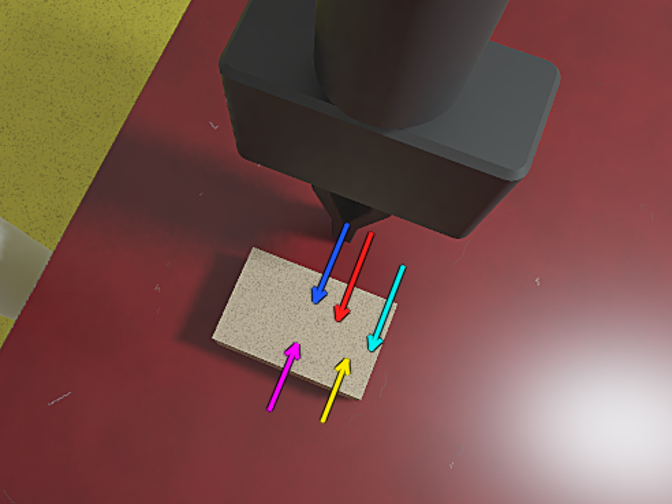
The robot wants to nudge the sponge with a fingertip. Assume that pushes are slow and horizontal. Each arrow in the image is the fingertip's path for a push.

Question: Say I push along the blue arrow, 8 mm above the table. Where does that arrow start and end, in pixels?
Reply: From (346, 225) to (315, 300)

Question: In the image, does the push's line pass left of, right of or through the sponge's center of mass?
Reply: Through it

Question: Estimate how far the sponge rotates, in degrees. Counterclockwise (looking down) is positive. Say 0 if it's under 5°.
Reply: 0
